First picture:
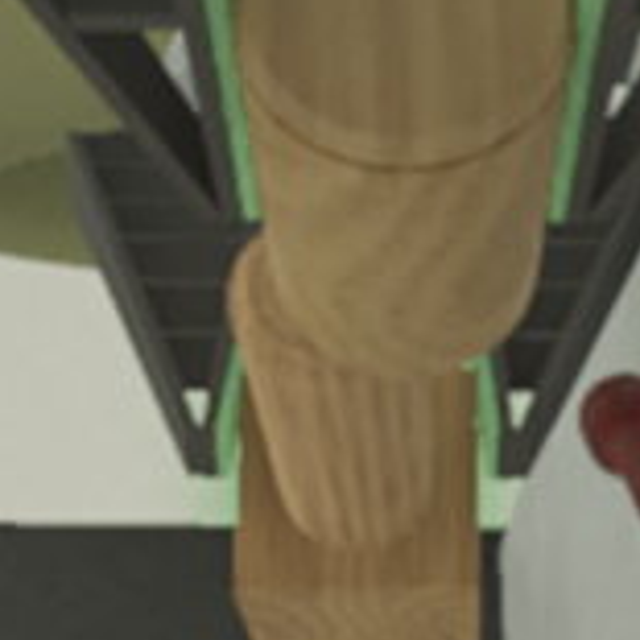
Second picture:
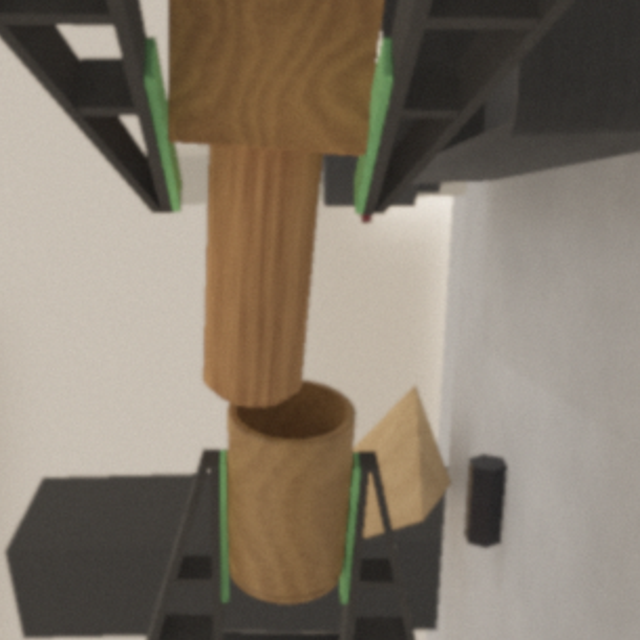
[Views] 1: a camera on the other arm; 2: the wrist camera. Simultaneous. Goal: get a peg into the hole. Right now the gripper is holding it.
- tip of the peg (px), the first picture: (323, 284)
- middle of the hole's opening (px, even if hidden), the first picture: (404, 256)
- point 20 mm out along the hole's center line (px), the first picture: (404, 349)
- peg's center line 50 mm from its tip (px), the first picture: (360, 497)
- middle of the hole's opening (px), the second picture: (291, 408)
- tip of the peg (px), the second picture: (252, 389)
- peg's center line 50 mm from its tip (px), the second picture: (269, 89)
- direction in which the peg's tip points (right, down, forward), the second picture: [-0.07, 0.86, 0.51]
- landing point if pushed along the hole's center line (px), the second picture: (251, 404)
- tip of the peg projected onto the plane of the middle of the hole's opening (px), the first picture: (322, 267)
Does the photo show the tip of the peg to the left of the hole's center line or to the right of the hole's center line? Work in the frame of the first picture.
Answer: left
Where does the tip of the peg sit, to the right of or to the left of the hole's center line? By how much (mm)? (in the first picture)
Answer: left, 7.2 mm
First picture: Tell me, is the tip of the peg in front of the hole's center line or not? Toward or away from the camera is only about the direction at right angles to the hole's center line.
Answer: yes
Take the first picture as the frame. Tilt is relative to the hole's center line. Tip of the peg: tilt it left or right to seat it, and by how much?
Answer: Right by 2.3°
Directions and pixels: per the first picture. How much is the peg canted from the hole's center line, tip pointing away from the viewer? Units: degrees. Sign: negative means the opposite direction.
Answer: 3.5
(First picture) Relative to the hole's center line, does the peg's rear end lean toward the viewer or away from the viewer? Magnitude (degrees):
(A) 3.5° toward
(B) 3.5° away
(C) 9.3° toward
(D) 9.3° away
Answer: A
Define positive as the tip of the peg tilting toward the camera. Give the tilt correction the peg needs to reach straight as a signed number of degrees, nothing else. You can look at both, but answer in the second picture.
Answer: -3.5
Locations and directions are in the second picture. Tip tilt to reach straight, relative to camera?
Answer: 3.5° away from the camera.
